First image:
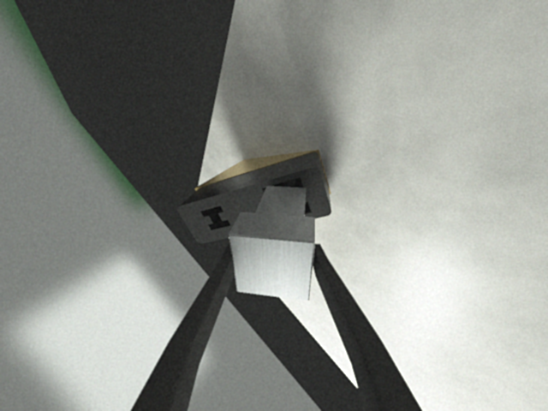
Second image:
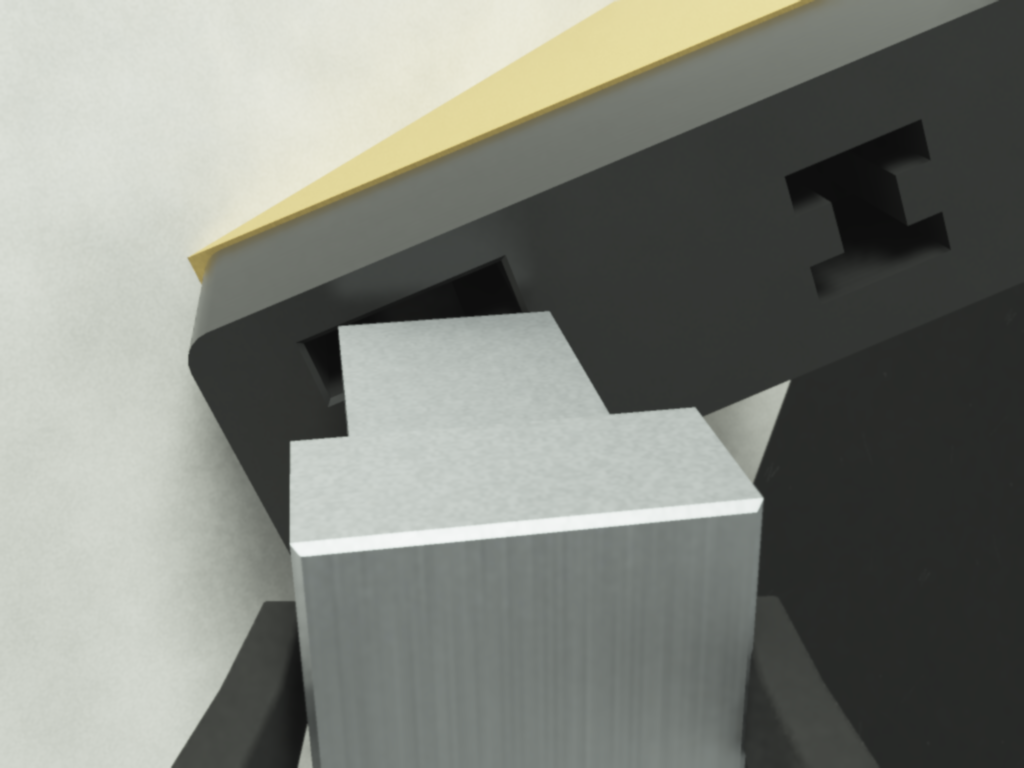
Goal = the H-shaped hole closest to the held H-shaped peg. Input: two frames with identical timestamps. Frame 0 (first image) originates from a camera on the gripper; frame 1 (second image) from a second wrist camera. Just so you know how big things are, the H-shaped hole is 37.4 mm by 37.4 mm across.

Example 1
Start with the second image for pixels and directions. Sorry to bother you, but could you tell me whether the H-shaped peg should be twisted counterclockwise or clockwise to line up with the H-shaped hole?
Counterclockwise
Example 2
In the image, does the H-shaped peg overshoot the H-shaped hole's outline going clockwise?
Yes.
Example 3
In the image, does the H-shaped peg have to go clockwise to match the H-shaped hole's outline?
No.
